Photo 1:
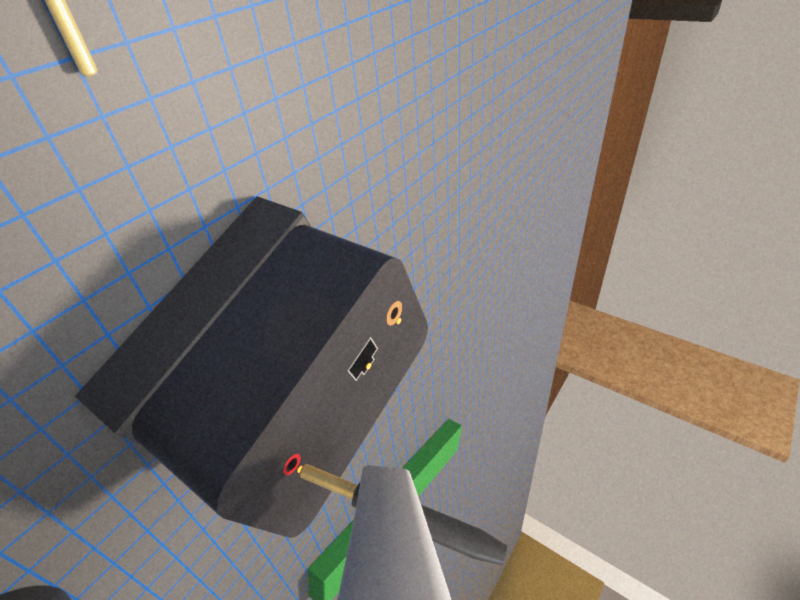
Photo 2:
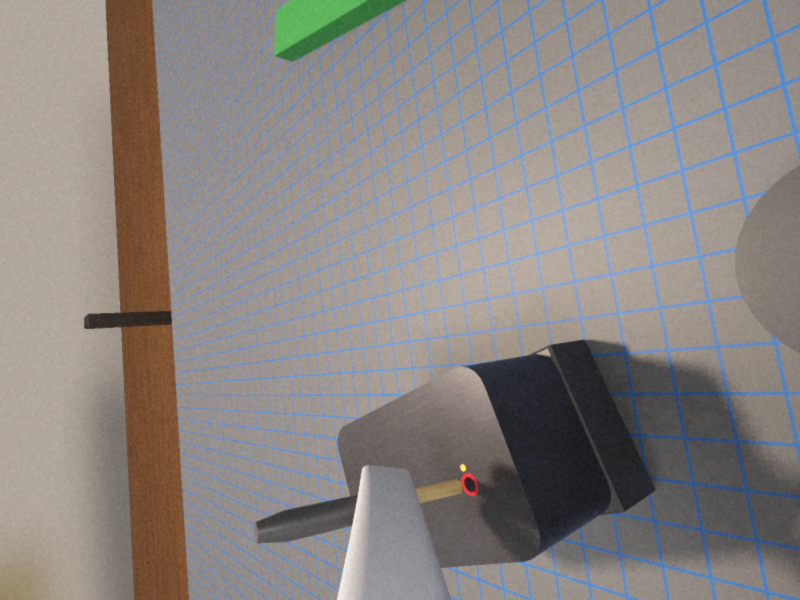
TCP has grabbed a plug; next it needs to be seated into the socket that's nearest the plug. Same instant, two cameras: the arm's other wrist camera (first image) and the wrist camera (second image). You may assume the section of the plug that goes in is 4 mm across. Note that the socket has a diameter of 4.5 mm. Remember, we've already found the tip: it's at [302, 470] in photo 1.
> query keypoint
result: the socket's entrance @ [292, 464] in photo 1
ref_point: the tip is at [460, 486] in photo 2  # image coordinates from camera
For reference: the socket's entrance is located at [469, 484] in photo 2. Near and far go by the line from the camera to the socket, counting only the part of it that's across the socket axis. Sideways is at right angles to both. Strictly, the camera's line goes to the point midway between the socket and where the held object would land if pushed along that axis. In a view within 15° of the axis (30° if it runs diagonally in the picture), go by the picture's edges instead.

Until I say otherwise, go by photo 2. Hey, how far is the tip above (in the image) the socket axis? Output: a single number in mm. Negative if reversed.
0.6

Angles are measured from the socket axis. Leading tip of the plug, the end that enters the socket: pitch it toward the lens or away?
Away

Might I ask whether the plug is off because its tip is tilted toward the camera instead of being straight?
Yes

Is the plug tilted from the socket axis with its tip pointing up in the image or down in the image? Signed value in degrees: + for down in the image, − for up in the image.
7
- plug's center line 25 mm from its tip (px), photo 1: [380, 503]
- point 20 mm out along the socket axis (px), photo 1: [343, 502]
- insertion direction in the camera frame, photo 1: [-0.81, -0.33, 0.49]
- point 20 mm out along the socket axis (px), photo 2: [421, 504]
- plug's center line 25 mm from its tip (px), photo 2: [384, 503]
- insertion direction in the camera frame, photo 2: [0.77, -0.01, 0.64]
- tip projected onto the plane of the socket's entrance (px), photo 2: [468, 482]
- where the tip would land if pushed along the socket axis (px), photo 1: [293, 463]
